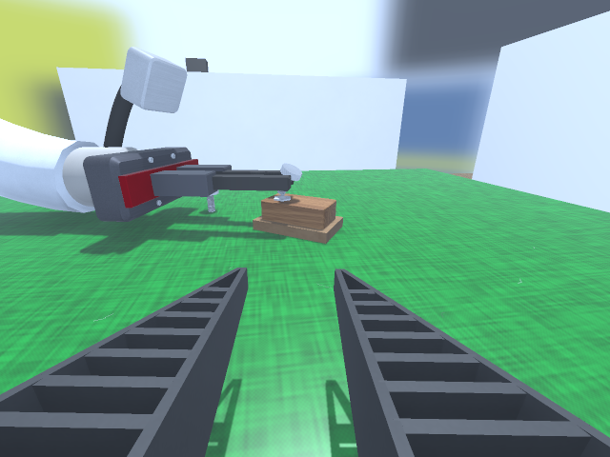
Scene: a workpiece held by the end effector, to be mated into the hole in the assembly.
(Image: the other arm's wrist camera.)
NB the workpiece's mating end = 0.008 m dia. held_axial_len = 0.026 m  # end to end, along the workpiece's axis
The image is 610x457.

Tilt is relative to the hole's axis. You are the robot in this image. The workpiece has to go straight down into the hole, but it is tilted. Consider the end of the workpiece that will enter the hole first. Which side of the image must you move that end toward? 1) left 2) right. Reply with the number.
2
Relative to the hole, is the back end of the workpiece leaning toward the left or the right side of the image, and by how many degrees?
Toward the right side, 24 degrees
